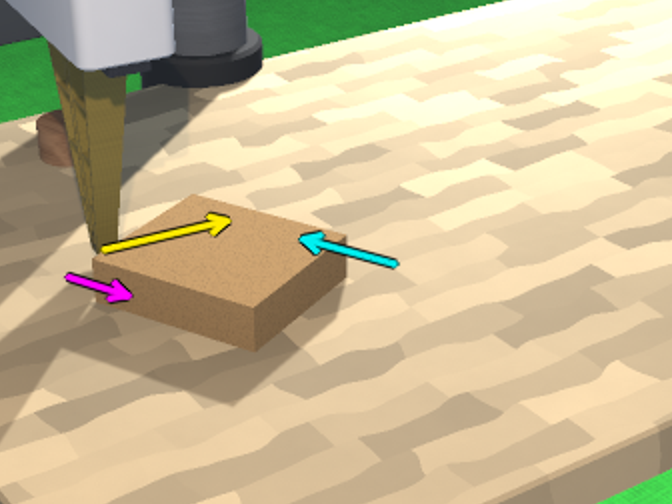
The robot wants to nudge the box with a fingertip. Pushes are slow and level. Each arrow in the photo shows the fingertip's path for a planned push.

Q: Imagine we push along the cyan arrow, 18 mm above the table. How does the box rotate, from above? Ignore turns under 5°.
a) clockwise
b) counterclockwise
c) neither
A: b
